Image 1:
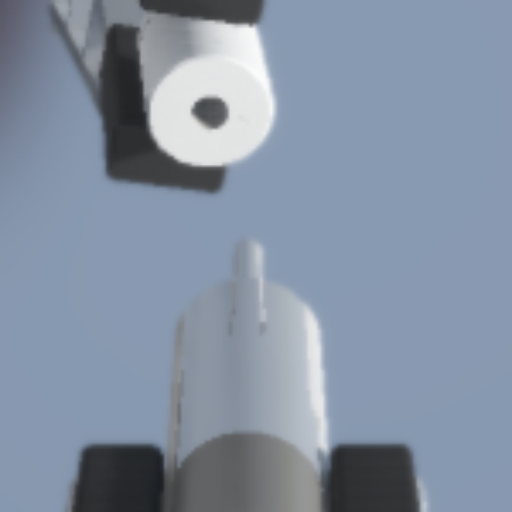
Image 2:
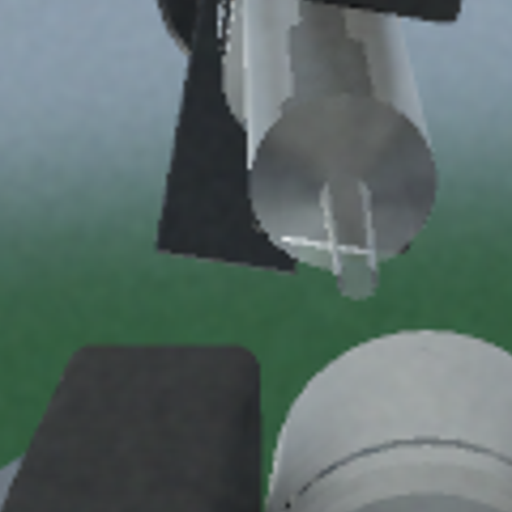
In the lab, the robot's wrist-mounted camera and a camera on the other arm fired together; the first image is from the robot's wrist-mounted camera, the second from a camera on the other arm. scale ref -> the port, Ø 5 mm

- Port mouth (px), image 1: (209, 113)
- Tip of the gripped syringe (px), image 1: (247, 249)
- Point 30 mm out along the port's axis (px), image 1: (229, 230)
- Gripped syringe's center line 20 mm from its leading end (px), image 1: (247, 336)
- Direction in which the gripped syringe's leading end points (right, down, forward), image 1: [-0.03, -0.37, 0.93]
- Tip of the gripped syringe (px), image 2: (357, 280)
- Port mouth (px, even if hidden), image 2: (426, 474)
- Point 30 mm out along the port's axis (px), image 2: (426, 328)
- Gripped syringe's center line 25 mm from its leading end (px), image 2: (341, 168)
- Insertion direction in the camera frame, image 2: [0.00, 0.22, -0.98]
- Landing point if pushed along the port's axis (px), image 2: (338, 473)
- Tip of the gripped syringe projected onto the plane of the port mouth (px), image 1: (216, 80)
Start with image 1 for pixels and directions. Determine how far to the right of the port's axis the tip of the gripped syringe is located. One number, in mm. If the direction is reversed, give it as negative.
1.6
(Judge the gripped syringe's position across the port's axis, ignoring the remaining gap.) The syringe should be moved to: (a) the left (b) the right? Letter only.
a
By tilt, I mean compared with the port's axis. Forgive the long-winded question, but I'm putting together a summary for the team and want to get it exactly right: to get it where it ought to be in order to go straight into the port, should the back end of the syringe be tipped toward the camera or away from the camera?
Away
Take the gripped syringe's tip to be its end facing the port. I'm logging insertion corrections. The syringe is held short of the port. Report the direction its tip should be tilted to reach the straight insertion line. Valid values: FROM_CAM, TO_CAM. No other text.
TO_CAM
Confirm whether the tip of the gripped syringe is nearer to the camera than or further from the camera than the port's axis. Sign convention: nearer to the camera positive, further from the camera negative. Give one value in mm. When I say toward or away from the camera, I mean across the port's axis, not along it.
4.5
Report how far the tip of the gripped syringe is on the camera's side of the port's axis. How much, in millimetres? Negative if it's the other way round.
4.5
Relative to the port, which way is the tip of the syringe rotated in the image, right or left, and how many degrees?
Right, 4.6 degrees
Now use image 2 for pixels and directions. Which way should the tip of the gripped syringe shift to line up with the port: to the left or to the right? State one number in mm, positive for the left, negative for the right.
-4.8
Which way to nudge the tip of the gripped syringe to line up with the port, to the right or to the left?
Right
